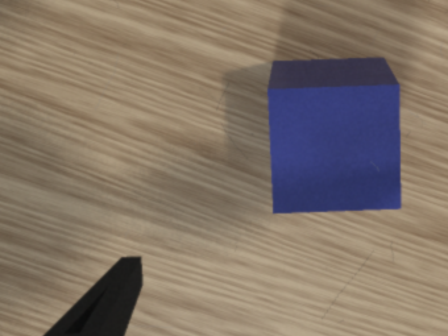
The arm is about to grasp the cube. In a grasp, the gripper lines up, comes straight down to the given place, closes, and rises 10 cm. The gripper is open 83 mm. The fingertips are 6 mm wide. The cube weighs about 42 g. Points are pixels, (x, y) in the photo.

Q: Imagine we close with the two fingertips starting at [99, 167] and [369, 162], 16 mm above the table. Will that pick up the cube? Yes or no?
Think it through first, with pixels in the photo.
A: Way in: a finger hits the cube at [376, 197].
Answer: No
